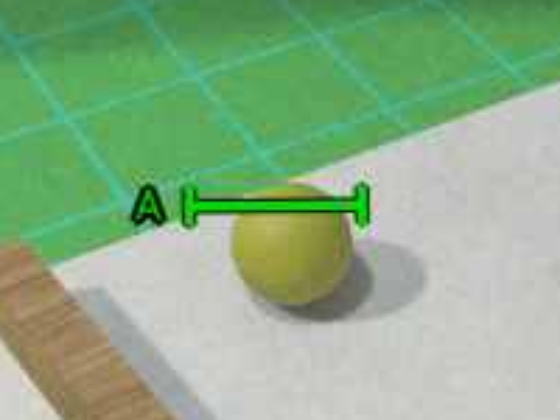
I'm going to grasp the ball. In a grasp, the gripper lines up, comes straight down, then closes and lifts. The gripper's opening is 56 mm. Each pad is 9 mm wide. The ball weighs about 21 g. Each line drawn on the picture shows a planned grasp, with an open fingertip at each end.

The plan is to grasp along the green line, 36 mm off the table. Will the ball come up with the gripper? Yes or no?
No
